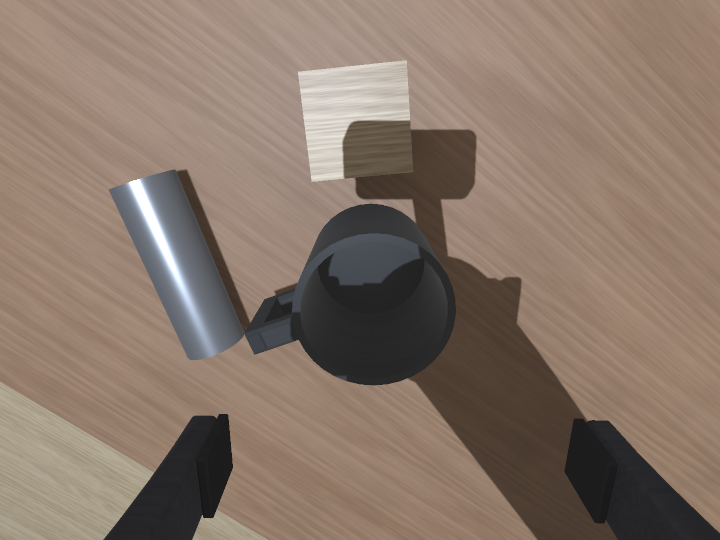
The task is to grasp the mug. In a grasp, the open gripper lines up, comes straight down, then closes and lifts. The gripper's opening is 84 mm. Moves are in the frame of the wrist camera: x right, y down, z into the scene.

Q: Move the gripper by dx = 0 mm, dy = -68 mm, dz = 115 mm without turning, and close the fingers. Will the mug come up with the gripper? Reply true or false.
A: false

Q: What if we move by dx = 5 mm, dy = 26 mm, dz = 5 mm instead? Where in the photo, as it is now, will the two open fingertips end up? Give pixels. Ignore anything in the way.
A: (256, 531) and (578, 536)

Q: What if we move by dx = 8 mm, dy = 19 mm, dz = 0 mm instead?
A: (264, 515) and (600, 519)

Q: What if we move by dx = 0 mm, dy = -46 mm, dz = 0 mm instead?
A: (231, 256) and (568, 260)

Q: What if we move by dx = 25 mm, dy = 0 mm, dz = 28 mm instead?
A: (337, 405) and (605, 409)

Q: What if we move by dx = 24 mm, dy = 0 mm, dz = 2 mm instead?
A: (329, 437) and (660, 441)

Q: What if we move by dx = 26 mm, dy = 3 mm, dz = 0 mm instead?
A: (333, 453) and (670, 458)
